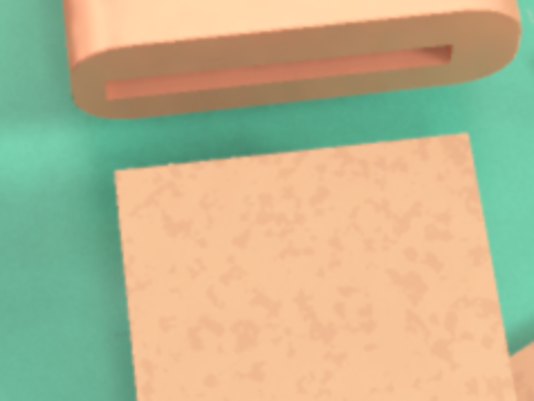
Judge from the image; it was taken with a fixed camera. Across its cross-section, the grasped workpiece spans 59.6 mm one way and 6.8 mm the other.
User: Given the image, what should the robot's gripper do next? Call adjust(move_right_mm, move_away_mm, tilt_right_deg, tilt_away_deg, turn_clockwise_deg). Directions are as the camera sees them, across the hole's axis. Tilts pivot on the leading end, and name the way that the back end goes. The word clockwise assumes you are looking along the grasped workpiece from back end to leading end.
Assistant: adjust(0.0, 0.0, 0, -1, 0)
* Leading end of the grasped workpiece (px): (291, 159)
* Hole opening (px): (279, 72)
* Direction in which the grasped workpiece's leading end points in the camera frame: [-0.12, -0.83, 0.55]
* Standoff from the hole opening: 16.5 mm
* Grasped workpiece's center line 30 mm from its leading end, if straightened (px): (315, 328)
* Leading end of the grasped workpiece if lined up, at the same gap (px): (291, 159)
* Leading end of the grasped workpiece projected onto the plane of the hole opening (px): (279, 72)
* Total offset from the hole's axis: 0.0 mm
